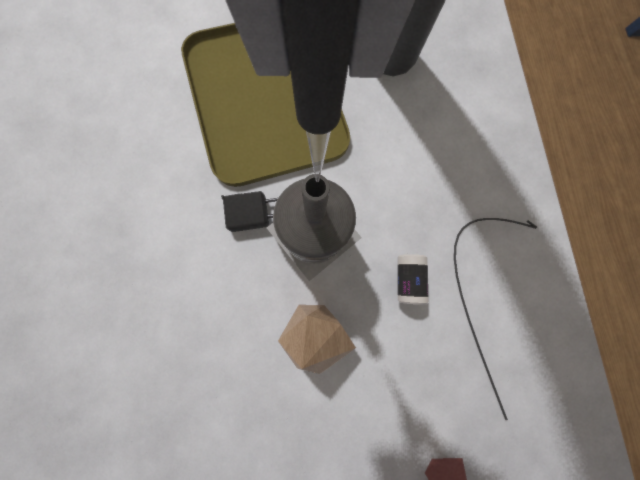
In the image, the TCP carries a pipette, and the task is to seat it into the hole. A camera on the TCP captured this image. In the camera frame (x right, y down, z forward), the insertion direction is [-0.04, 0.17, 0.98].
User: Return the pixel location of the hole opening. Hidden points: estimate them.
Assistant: (315, 187)
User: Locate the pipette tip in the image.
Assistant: (317, 180)
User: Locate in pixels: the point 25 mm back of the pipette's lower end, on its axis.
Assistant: (317, 156)
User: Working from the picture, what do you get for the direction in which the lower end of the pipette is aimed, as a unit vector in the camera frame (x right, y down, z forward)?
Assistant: [-0.03, 0.13, 0.99]
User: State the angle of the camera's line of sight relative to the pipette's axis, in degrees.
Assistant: 19
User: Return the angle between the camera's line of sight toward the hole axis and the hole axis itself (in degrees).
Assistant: 20
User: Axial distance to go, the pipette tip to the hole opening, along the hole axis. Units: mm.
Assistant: 20.4 mm
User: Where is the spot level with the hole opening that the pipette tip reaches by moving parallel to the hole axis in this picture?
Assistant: (316, 194)
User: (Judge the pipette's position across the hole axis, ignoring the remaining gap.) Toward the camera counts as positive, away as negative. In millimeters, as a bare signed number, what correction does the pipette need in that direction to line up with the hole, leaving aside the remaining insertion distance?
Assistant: -4.0
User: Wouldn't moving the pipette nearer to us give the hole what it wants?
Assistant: No
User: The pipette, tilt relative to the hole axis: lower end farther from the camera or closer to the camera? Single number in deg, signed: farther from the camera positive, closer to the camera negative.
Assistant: 2
